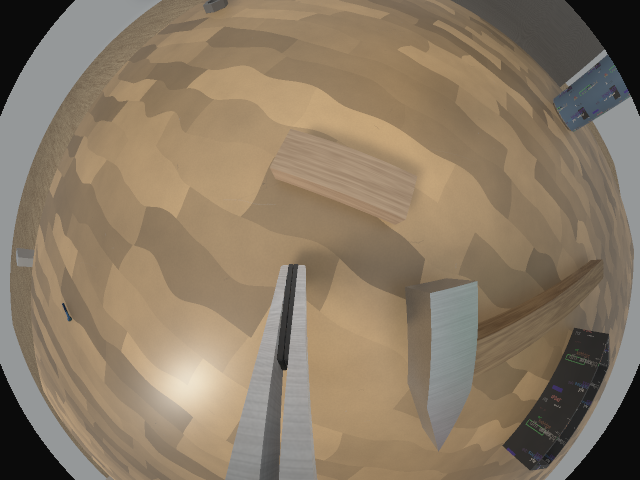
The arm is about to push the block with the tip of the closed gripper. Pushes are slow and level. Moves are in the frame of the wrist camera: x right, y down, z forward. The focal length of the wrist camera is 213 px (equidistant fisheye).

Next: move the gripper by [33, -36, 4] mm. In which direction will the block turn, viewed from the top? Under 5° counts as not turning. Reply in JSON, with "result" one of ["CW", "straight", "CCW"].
{"result": "CCW"}
